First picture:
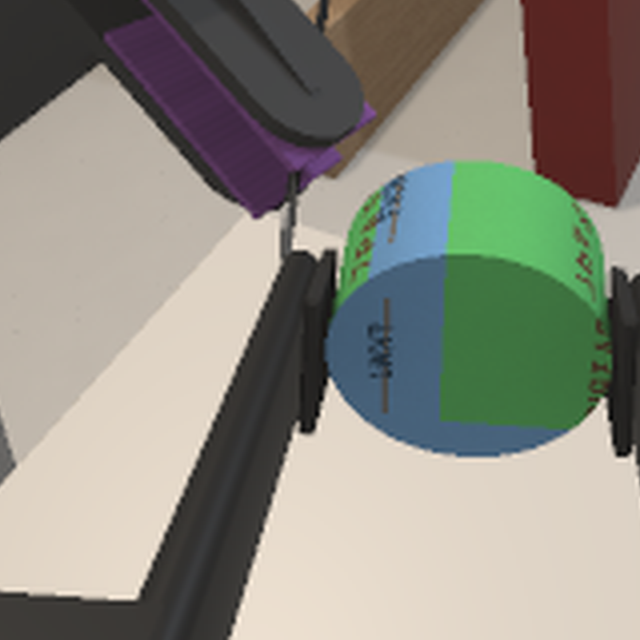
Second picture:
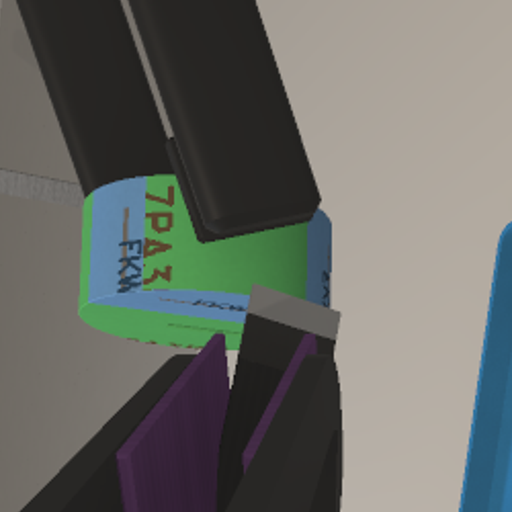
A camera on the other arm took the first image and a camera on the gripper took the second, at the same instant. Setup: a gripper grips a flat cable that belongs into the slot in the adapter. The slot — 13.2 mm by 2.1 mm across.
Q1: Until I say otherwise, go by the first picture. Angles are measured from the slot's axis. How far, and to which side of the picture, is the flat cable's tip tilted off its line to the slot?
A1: 4° to the right

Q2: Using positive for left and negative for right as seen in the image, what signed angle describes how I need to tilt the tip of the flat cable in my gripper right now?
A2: 4°

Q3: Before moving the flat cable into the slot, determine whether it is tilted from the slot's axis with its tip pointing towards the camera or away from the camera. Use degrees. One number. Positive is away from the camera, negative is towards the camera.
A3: 11

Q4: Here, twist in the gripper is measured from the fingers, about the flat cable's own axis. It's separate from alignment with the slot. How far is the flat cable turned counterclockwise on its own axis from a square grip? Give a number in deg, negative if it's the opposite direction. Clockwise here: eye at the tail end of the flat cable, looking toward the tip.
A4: -30

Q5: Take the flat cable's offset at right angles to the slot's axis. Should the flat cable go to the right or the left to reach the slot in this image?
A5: The right

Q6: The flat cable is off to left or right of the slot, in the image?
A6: Left
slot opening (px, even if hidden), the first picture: (501, 271)
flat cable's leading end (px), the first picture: (283, 252)
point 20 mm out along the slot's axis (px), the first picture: (503, 169)
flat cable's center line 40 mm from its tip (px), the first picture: (317, 42)
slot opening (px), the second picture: (212, 331)
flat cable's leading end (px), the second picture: (297, 298)
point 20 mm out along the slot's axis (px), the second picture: (208, 459)
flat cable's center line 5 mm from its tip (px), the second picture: (290, 334)
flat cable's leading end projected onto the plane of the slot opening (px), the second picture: (297, 282)
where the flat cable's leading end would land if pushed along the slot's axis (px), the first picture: (280, 263)

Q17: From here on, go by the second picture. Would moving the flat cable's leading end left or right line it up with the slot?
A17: left

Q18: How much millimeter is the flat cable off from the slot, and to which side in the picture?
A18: 11.6 mm to the right

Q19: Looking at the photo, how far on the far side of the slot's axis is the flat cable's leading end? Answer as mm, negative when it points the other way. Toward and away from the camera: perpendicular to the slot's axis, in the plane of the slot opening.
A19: -29.4
